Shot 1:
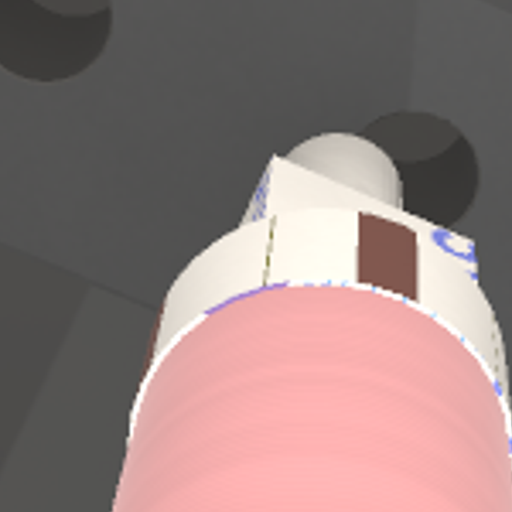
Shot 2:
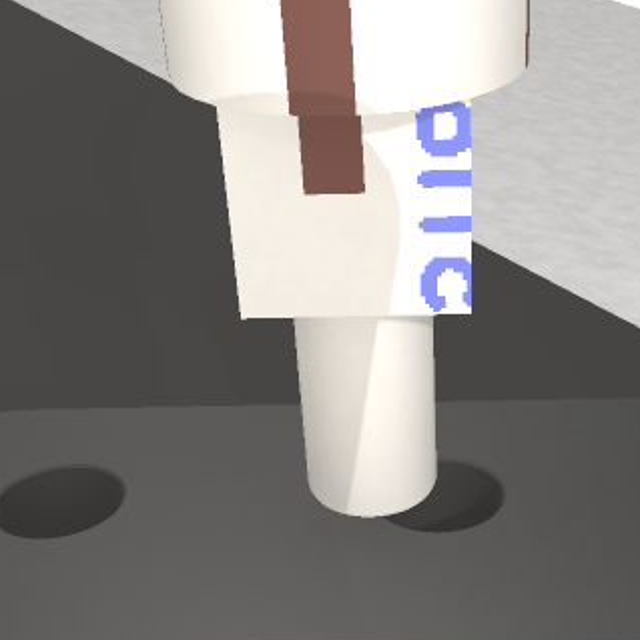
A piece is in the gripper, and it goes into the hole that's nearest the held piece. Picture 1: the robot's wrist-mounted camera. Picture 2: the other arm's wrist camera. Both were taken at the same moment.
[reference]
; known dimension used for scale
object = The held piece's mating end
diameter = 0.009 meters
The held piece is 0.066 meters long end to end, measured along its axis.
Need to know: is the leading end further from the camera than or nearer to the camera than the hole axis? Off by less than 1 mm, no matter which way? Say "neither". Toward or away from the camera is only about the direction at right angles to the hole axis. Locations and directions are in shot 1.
neither
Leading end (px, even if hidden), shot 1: (337, 192)
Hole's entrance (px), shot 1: (410, 177)
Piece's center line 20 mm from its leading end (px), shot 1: (329, 311)
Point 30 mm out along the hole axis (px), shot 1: (415, 361)
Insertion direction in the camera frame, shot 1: [0.04, -0.45, 0.89]
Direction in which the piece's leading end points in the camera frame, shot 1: [0.04, -0.45, 0.89]
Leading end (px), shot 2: (372, 482)
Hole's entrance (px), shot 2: (438, 493)
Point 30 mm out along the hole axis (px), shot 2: (429, 77)
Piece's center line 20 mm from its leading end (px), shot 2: (357, 211)
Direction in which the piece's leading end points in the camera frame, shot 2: [0.03, 0.83, 0.55]
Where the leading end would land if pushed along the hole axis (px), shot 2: (374, 512)
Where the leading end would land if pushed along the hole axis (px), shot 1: (338, 179)

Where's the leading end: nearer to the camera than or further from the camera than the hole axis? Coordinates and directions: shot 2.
Nearer
